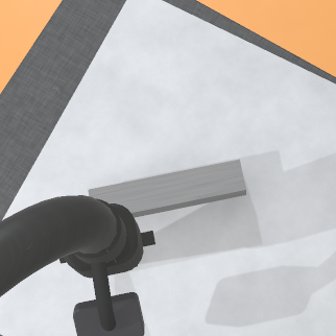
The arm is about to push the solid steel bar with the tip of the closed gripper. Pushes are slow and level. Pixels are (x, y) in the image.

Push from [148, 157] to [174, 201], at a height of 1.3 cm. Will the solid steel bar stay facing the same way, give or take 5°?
Yes
